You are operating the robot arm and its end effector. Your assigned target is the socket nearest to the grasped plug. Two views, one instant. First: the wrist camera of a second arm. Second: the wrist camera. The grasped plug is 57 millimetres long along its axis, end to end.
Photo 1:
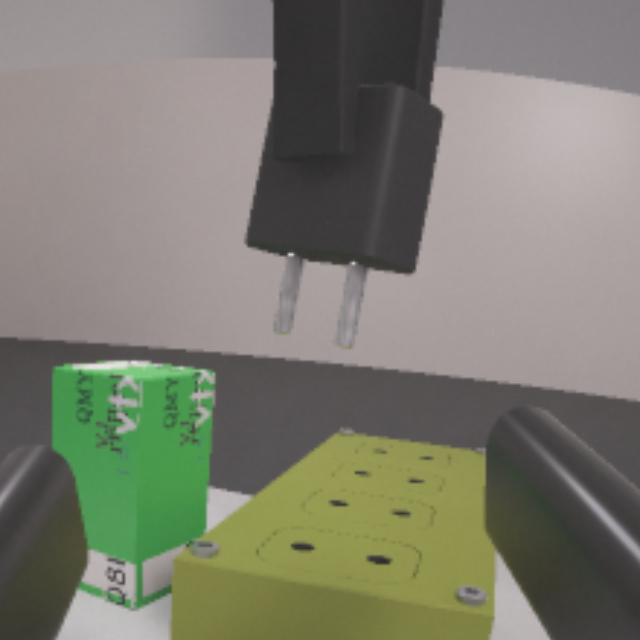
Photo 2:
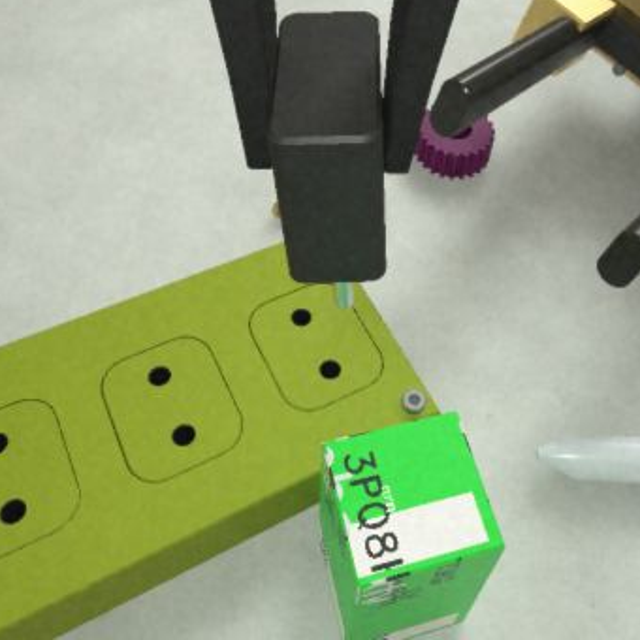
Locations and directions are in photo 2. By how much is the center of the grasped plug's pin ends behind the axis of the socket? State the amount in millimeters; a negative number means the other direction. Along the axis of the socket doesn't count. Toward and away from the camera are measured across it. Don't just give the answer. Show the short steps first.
Photo 2: tip at [344, 269], socket at [315, 342]
Photo 1: tip at [310, 339], socket at [340, 553]
Let g be the gap along the axis, d the offset away from photo 2's camera, and s the offset to the right in photo 2
s ≈ 6.6 mm
In photo 2 it looks 16.7 mm out along the axis: 0.51 g + 0.86 d - 0.02 s = 16.7
In photo 1 it looks 47.2 mm out along the axis: 0.94 g - 0.21 d - 0.27 s = 47.2
Solving: g = 49.9 mm, d = -10.0 mm
Final answer: -10.0
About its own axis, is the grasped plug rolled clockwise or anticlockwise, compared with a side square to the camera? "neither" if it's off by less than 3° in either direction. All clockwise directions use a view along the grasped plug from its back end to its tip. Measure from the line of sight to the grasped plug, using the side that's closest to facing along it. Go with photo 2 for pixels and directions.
clockwise
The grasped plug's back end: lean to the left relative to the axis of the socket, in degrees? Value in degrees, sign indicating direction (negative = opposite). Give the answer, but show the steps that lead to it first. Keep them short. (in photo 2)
Tip at [344, 269]
50 mm back along its center line: [329, 100]
If it were straight, that would be at [353, 112]
The difference has a component of 24.7 px to the left
At about 5.37 px/mm, that's 24.7 / 5.37 = 4.6 mm
Its back end leans asin(4.6 / 50) = 5° that way, so its tip points to the right
Final answer: +5
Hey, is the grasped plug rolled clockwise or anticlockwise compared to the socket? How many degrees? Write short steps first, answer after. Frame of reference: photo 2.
Across its tip, its midline runs from [335, 269] to [353, 269]
Matched to the socket, that would run from [336, 273] to [352, 266]
So it's rolled about 28° clockwise
Final answer: 28° clockwise
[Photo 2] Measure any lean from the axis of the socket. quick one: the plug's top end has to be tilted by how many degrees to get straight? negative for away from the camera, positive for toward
+4°
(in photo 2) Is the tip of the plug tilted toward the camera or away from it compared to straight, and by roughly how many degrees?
Toward the camera, 4°
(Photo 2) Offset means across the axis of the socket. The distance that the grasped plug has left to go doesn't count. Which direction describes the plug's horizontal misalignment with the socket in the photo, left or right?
Right
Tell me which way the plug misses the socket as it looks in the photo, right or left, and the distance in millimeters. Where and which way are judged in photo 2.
Right, 6.6 millimeters
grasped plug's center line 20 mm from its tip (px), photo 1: [327, 254]
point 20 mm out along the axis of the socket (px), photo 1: [349, 472]
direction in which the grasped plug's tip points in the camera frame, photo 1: [-0.18, 0.96, 0.21]
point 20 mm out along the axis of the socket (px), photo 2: [316, 304]
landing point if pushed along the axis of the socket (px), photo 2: [337, 374]
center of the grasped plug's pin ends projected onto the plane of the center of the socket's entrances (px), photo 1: [292, 546]
